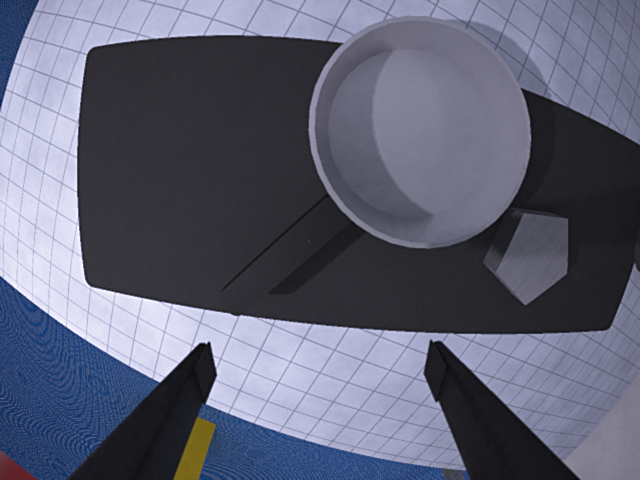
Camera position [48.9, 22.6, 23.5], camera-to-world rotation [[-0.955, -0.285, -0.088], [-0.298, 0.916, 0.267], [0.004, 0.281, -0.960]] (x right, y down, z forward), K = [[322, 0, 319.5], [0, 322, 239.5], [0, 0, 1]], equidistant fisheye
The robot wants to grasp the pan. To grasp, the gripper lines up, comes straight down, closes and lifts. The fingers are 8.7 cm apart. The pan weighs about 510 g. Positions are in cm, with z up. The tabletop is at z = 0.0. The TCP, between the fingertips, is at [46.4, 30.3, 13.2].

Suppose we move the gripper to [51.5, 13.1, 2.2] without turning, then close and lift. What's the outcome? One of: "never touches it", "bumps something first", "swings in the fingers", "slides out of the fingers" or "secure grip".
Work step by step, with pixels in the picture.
Open fingertips: [259, 11] and [388, 11]
Their height above the table: 2.2 cm
Way in: clear.
Between the pads: nothing. They close 0.4 cm to the side of it.
Answer: never touches it

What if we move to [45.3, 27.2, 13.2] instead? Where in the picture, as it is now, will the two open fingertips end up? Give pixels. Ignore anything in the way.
[255, 304] and [481, 297]

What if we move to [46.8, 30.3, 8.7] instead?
[231, 306] and [395, 305]

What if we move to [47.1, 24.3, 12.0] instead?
[232, 208] and [460, 208]

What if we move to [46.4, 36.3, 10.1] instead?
[216, 400] and [364, 403]

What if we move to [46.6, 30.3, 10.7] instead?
[225, 326] and [408, 325]

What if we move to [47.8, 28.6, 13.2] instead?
[188, 314] and [415, 315]

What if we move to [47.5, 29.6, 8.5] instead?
[222, 289] and [387, 289]
